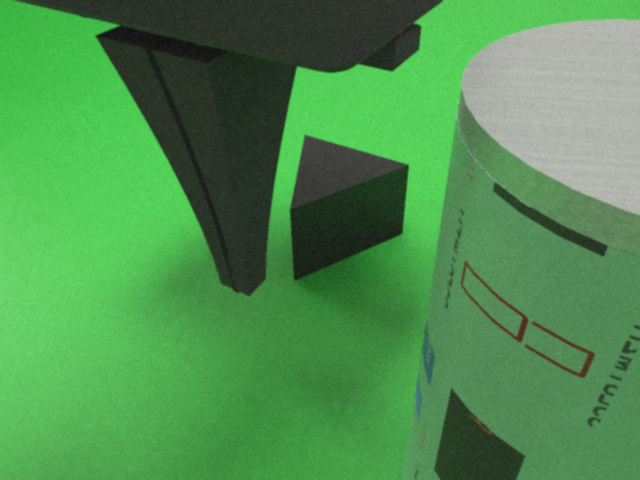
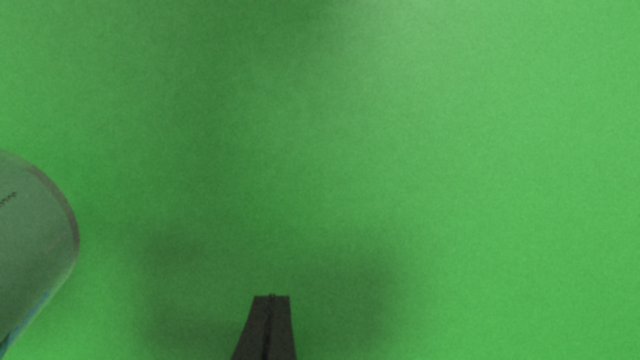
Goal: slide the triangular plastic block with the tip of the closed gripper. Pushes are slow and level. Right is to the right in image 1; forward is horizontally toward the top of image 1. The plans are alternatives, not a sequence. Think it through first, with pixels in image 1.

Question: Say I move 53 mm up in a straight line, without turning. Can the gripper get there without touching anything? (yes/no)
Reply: Path of the gripper's tip: (243, 284) to (225, 149)
Height above the table: 22 mm to 75 mm
Nothing is in the way.
Answer: yes

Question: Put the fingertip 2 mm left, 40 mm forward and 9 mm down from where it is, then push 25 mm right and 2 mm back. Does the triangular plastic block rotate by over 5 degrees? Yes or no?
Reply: Center of mass: (335, 203)
Path: (252, 232) to (314, 235)
Looking along the push, its line passes 15 mm right of the center of mass.
Pushing on the right turns it counterclockwise.
Answer: Yes

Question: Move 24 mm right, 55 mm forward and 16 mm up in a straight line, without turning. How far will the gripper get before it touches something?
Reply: Path of the gripper's tip: (243, 284) to (314, 157)
Height above the table: 22 mm to 39 mm
After 25 mm, a finger hits the triangular plastic block at (289, 209).
Answer: About 25 mm

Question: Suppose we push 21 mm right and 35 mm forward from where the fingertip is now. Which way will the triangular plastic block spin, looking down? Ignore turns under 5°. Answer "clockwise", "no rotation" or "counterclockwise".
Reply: Center of mass: (335, 203)
Path: (243, 284) to (306, 221)
The line of the push goes through the center of mass.
That leaves almost no lever to turn it.
Answer: no rotation

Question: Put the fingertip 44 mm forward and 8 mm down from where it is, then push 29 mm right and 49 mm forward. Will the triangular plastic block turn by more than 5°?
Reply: Center of mass: (335, 203)
Path: (258, 223) to (328, 159)
Looking along the push, its line passes 23 mm left of the center of mass.
Pushing on the left turns it clockwise.
Answer: Yes.

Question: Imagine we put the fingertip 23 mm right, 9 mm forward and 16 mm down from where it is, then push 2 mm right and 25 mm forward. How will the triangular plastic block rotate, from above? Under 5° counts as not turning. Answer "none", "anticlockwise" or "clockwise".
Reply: Center of mass: (335, 203)
Path: (311, 296) to (316, 252)
Looking along the push, its line passes 6 mm left of the center of mass.
Pushing on the left turns it clockwise.
Answer: clockwise
